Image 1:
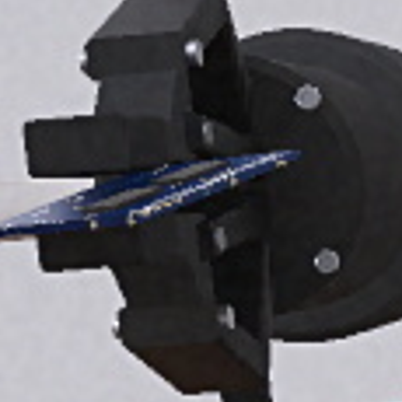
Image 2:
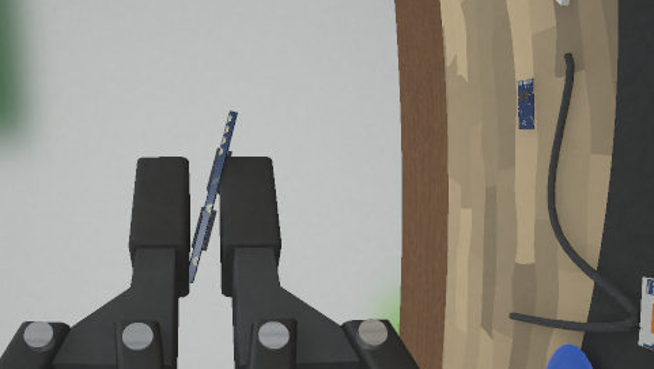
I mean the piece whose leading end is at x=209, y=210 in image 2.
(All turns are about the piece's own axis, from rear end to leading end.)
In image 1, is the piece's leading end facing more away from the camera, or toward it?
Toward
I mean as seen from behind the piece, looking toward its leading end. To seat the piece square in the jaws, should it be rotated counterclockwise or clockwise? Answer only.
Counterclockwise
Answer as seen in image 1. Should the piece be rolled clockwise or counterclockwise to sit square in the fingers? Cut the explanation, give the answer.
Clockwise
